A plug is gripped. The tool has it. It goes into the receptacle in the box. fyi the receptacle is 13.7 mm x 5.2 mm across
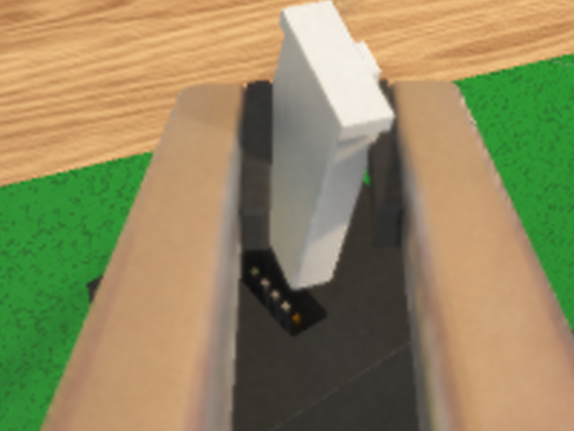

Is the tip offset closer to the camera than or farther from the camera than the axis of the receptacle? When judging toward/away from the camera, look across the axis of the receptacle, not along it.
closer
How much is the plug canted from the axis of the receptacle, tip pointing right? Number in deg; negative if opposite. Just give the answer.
-11
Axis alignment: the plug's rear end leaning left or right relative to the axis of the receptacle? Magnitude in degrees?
right, 11 degrees
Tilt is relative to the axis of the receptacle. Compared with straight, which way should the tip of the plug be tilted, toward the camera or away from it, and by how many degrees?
Toward the camera, 4°
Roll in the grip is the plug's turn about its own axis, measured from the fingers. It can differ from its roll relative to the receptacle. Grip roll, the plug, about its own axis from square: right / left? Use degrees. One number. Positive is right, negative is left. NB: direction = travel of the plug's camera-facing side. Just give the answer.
22
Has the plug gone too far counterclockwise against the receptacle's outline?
No
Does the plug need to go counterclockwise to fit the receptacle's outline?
Yes
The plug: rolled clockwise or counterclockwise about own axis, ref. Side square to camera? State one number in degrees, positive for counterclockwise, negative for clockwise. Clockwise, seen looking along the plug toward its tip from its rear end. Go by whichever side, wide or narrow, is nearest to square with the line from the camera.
35
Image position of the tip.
(287, 235)
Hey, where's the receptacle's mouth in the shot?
(274, 285)
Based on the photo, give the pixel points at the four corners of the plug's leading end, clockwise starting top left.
(245, 191), (284, 182), (331, 281), (291, 291)
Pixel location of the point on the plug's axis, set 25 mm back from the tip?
(331, 78)
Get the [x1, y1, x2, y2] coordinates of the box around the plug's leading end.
[245, 182, 331, 291]
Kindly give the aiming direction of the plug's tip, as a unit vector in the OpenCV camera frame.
[-0.13, 0.67, 0.73]
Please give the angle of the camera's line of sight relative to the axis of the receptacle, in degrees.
37 degrees
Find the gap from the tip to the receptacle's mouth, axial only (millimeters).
13 mm
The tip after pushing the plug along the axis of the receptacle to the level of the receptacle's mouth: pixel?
(290, 308)
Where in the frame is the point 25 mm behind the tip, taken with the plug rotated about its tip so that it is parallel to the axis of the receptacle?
(280, 63)
